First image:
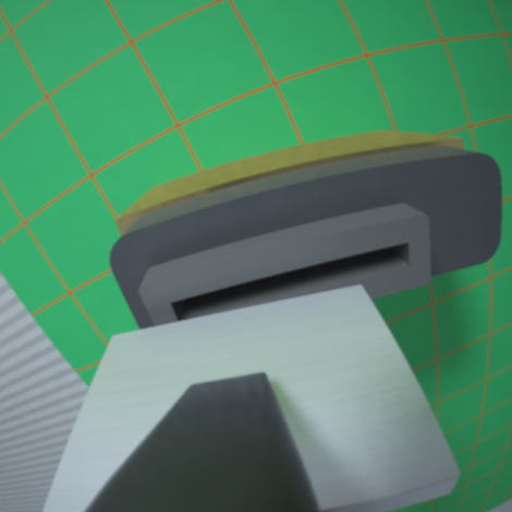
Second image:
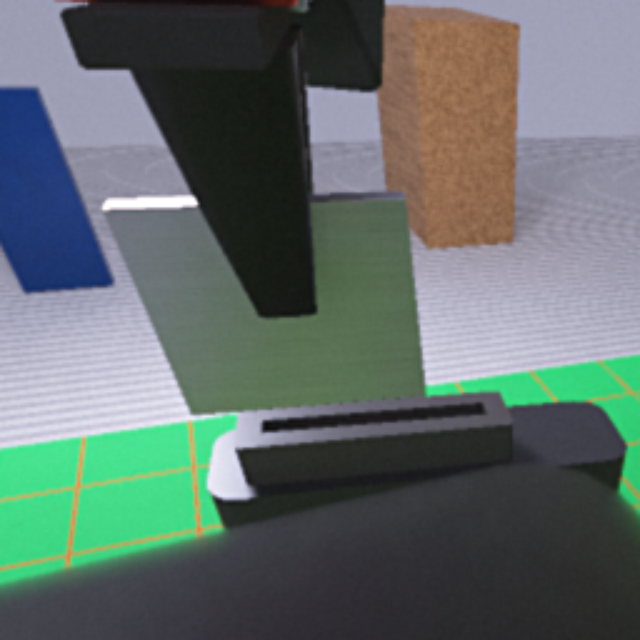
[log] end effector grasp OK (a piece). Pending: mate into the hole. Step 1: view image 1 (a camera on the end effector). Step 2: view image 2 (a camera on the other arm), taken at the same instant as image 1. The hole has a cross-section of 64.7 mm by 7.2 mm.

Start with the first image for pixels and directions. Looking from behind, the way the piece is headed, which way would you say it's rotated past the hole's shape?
Clockwise.
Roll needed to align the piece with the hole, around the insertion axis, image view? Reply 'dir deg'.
ccw 2
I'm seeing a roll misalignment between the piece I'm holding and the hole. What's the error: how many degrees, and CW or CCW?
2° CW
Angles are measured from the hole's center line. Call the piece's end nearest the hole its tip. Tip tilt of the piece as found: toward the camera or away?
As found, the tip is tilted 3° toward the camera.
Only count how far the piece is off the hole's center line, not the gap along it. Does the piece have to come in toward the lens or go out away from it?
in
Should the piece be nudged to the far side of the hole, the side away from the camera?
No
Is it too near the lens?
No
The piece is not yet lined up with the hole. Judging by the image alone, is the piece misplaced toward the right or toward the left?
Toward the left
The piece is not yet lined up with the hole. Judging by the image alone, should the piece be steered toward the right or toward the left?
Toward the right
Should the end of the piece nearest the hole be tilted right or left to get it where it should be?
left
